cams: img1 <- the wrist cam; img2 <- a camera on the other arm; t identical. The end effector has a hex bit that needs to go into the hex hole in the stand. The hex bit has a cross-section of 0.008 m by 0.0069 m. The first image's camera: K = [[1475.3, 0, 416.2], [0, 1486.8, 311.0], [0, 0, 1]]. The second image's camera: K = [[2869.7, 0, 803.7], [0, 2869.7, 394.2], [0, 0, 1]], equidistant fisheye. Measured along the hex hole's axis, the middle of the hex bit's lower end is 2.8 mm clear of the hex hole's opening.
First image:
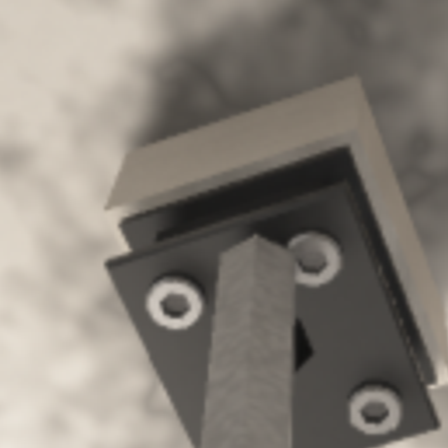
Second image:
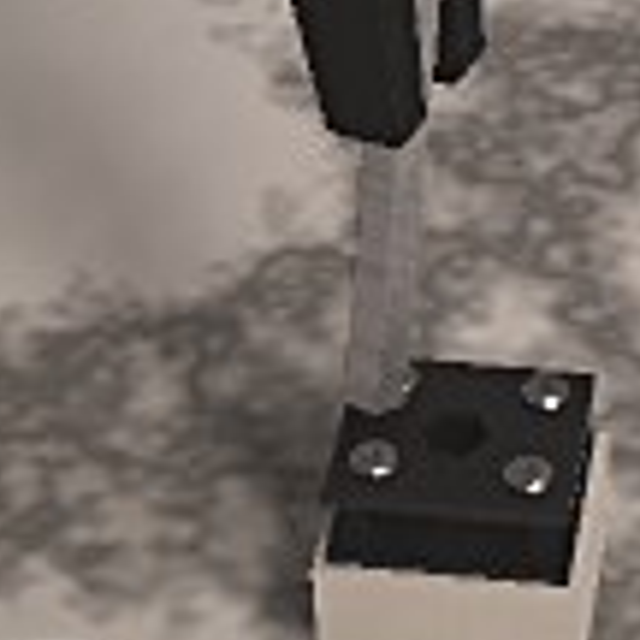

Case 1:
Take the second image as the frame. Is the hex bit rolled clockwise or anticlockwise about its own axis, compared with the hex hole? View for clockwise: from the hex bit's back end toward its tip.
Clockwise

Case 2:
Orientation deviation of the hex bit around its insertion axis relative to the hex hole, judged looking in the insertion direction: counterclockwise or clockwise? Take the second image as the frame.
clockwise

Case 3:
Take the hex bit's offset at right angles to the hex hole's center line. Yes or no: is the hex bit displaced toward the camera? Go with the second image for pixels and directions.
No

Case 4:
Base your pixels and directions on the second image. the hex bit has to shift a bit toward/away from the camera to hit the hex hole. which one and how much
toward, 4.4 mm

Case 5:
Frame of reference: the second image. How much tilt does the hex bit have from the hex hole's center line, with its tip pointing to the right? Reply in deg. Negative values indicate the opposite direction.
-5

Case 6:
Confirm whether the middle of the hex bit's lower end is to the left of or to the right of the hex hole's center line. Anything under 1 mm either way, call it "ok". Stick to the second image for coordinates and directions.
Left

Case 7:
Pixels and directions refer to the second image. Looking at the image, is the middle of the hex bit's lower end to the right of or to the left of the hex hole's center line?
Left

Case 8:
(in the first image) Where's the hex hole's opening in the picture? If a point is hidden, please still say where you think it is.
[273, 346]

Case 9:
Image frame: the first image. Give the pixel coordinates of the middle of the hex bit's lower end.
[258, 268]

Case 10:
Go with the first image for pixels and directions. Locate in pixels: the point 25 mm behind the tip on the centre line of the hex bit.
[248, 429]

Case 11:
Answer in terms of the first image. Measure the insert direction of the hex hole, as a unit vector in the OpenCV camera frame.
[-0.03, -0.47, 0.88]

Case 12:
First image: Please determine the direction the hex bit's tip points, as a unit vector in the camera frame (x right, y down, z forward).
[-0.06, -0.55, 0.83]

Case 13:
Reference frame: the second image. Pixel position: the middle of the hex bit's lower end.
[375, 394]

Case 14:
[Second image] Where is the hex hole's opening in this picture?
[454, 433]

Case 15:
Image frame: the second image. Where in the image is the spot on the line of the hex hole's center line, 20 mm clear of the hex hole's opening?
[449, 304]

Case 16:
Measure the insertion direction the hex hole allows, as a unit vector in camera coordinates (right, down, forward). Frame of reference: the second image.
[-0.06, 0.74, 0.67]

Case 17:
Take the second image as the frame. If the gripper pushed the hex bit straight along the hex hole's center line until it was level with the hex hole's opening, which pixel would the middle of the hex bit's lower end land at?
[376, 411]

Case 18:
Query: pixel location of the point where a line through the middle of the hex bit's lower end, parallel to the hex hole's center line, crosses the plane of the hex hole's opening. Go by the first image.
[260, 256]
